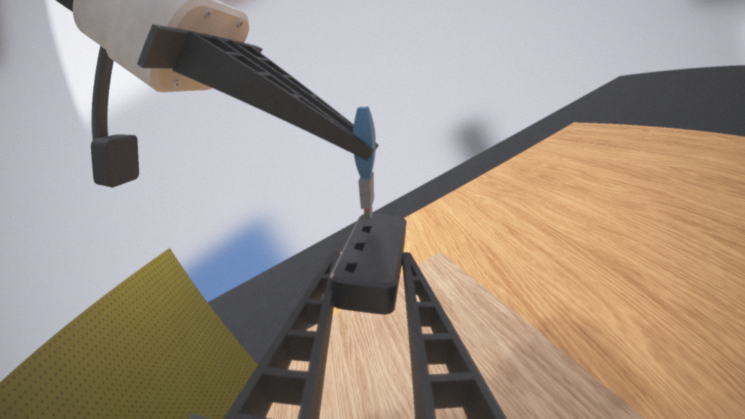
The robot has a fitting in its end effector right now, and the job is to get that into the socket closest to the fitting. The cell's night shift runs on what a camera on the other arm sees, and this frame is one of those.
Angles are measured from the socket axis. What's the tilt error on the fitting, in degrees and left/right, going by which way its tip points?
4.1° right

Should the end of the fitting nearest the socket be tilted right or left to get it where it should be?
left

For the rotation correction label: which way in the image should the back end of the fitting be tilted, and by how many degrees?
Right, 4.1°

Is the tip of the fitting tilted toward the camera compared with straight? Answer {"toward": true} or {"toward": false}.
{"toward": false}

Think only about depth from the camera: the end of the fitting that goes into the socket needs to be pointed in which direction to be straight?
Toward the camera
